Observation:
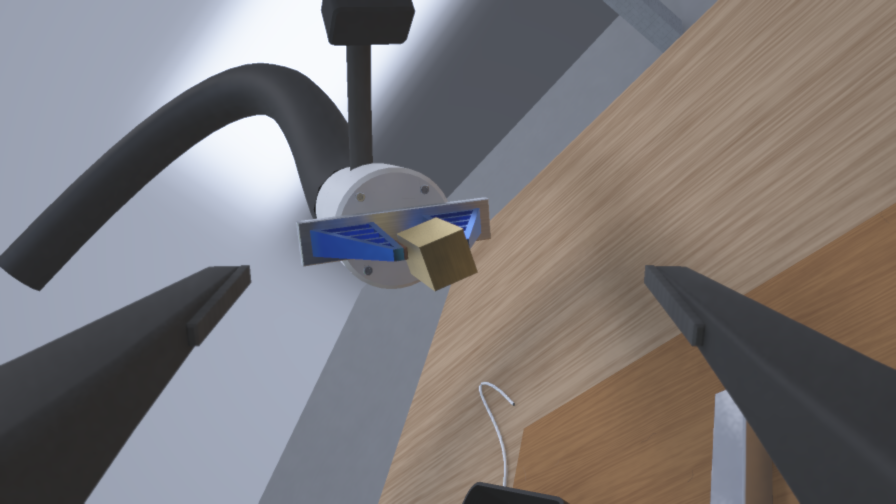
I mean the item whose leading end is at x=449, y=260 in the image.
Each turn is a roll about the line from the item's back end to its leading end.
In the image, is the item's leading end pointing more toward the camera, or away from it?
toward

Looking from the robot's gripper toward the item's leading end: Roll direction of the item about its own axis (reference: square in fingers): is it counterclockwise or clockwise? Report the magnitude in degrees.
clockwise, 15°
